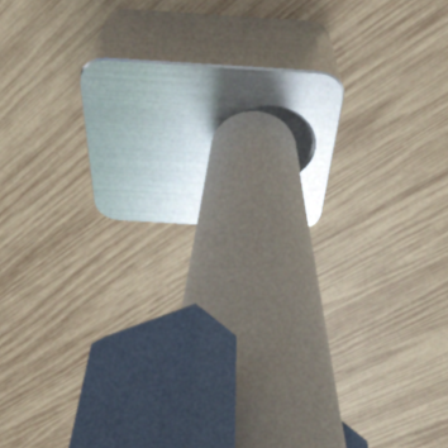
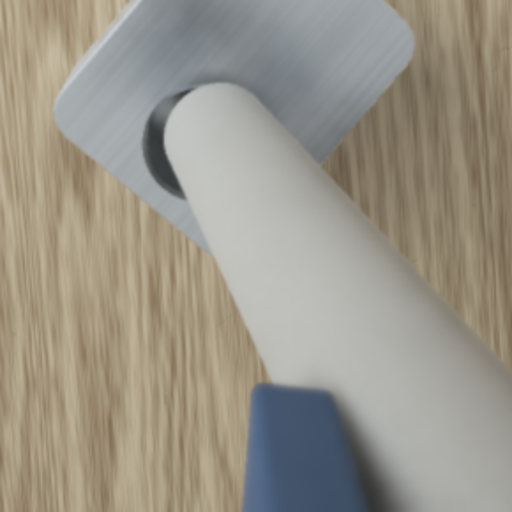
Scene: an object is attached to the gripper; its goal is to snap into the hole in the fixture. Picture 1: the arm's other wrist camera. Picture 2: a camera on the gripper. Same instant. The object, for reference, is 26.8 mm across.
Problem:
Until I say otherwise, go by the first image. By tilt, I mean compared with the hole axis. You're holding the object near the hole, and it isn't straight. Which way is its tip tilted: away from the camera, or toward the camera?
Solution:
away
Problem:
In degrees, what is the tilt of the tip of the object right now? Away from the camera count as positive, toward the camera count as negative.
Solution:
+12°
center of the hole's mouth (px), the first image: (268, 146)
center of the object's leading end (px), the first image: (253, 151)
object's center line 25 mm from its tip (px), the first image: (253, 189)
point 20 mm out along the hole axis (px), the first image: (270, 186)
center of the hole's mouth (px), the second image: (202, 143)
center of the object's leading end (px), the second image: (216, 134)
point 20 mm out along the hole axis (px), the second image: (208, 170)
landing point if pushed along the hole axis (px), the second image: (215, 130)
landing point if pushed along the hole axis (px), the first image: (253, 144)
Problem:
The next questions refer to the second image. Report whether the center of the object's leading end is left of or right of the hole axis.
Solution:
right
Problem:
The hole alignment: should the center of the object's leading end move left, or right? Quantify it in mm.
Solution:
4.2 mm left
